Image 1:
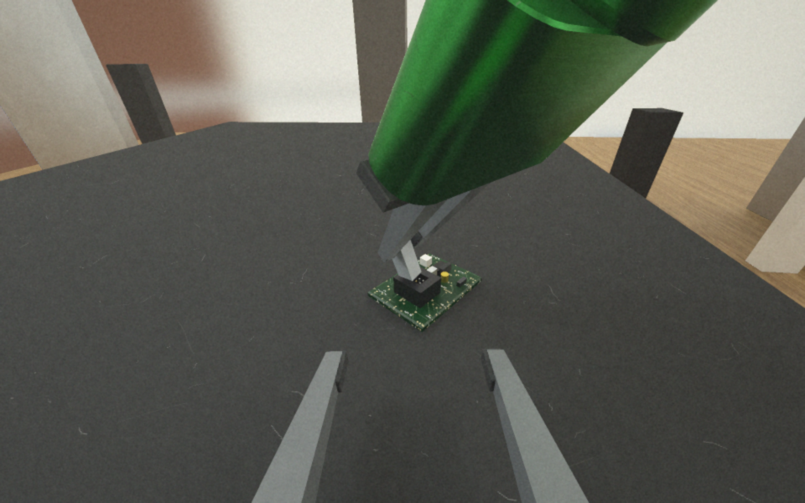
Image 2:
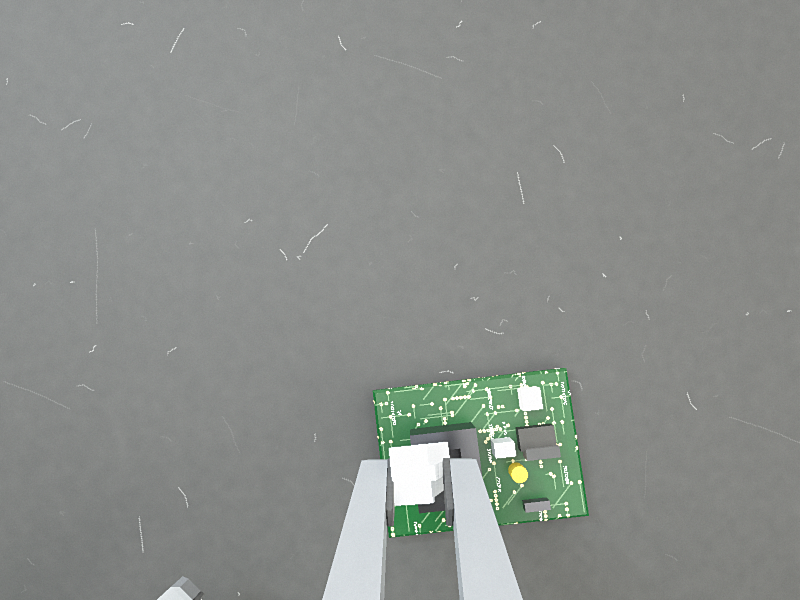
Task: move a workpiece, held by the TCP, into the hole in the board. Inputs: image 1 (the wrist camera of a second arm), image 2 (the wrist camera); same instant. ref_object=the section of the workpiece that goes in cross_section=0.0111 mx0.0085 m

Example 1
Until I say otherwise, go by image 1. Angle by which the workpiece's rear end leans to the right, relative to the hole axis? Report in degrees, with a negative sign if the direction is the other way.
-16
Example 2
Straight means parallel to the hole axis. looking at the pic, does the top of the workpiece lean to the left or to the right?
left
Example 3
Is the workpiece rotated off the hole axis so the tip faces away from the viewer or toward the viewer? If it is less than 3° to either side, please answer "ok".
Away
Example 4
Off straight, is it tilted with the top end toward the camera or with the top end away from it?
Top toward
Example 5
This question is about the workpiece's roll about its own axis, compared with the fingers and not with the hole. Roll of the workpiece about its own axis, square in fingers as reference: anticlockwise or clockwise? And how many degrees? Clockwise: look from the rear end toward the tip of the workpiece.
Anticlockwise, 5°
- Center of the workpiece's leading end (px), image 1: (410, 274)
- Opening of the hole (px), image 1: (417, 277)
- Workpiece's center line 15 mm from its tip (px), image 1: (402, 254)
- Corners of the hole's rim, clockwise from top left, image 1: (405, 276), (415, 270), (429, 278), (419, 284)
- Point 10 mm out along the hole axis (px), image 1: (417, 263)
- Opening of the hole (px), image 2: (447, 470)
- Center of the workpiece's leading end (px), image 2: (435, 463)
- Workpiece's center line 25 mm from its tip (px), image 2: (412, 473)
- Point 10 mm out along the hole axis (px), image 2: (450, 479)
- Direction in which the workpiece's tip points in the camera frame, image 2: [0.28, 0.22, 0.93]
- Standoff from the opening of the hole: 2.9 mm
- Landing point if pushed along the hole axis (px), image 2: (435, 461)
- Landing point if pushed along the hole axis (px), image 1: (410, 277)
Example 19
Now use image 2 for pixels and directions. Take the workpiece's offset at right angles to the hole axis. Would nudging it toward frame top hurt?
Yes
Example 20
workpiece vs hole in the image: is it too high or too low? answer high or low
high
